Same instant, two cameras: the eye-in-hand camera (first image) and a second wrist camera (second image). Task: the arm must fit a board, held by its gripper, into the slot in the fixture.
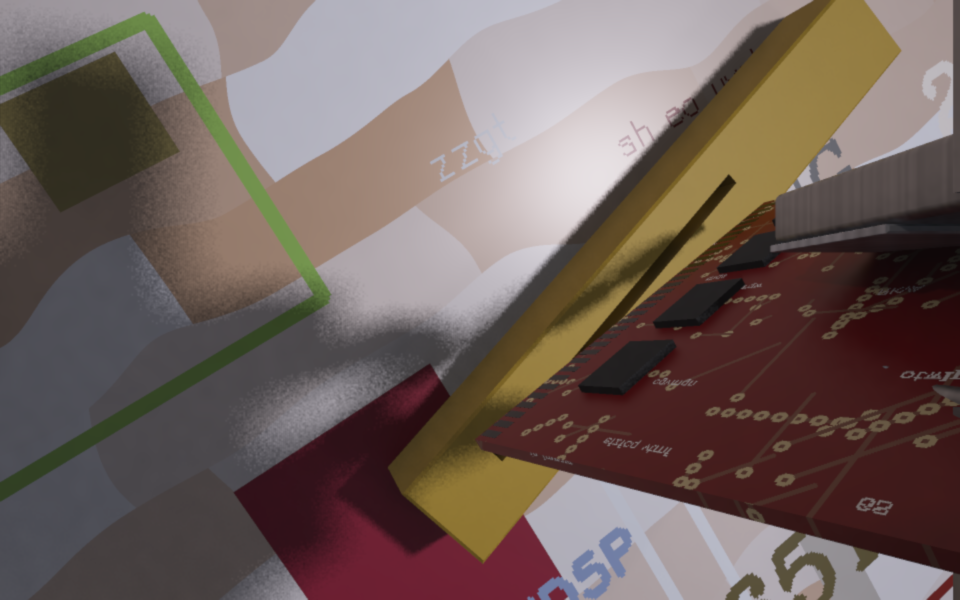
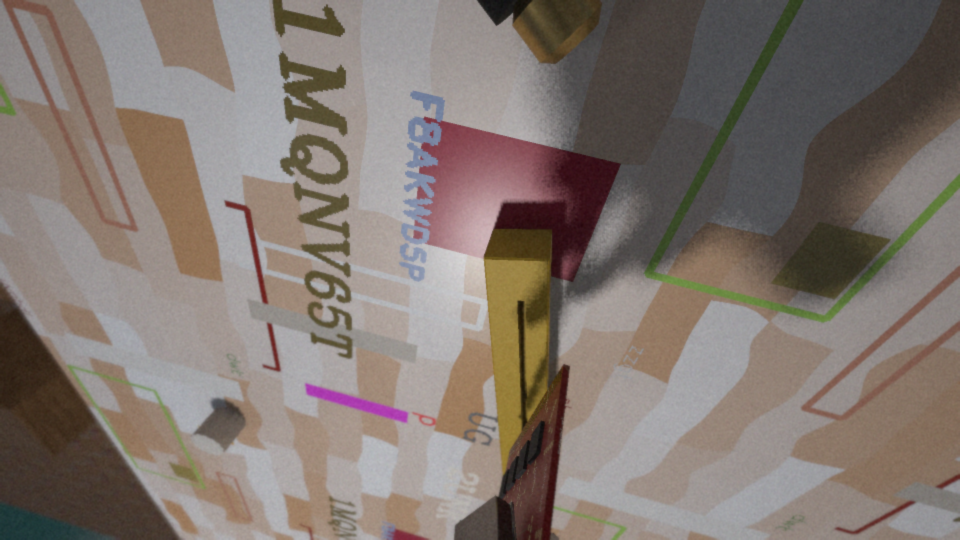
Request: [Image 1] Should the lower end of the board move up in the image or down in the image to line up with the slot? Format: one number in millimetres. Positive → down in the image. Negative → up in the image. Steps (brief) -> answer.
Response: Leading end at (643, 307), slot at (621, 309)
Gap along the axis ≈ 17.2 mm
Pushed straight in, it lands at (591, 306)
Its miss has a component of 3.1 px up in the image
Scale that way ≈ 5.79 px/mm
Offset = 3.1 / 5.79 = 0.5 mm
Final answer: 0.5
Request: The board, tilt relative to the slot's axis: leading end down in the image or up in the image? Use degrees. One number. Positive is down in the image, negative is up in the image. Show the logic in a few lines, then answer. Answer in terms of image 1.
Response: Leading end at (643, 307)
30 mm back along its center line: (842, 285)
If it were straight, that would be at (798, 310)
The difference has a component of 26.6 px up in the image
At about 9.77 px/mm, that's 26.6 / 9.77 = 2.7 mm
Its back end leans asin(2.7 / 30) = 5° that way, so its leading end points down in the image
Final answer: 5
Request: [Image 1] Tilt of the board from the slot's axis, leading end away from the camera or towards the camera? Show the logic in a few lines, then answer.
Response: Leading end at (643, 307)
30 mm back along its center line: (842, 285)
If it were straight, that would be at (798, 310)
The difference has a component of 49.2 px away from the camera
At about 7.97 px/mm, that's 49.2 / 7.97 = 6.2 mm
Its back end leans asin(6.2 / 30) = 12° that way, so its leading end points towards the camera
Final answer: towards
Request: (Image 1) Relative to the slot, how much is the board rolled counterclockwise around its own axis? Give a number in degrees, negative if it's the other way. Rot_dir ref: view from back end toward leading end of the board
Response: -15
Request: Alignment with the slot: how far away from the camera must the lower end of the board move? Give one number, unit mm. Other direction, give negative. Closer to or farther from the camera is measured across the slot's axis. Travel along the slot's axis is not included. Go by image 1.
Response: 5.8
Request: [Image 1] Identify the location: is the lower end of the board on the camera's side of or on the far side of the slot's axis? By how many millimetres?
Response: 5.8 mm to the camera's side
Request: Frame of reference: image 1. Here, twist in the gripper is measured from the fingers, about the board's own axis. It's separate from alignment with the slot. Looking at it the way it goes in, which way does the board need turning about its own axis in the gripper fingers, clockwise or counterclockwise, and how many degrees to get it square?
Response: 31° clockwise
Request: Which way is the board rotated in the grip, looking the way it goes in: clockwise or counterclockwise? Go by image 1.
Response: counterclockwise
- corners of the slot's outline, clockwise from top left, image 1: (727, 175), (734, 184), (504, 458), (494, 450)
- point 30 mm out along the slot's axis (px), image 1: (735, 313)
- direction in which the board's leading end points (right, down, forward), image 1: [-0.47, 0.09, 0.88]
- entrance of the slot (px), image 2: (523, 378)
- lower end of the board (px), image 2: (533, 416)
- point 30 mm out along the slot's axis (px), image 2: (512, 462)
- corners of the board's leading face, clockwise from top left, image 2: (561, 365), (568, 367), (514, 450), (510, 448)
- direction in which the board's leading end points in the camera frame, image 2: [0.26, -0.70, 0.67]
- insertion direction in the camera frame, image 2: [0.19, -0.55, 0.82]
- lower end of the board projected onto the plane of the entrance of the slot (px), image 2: (537, 372)
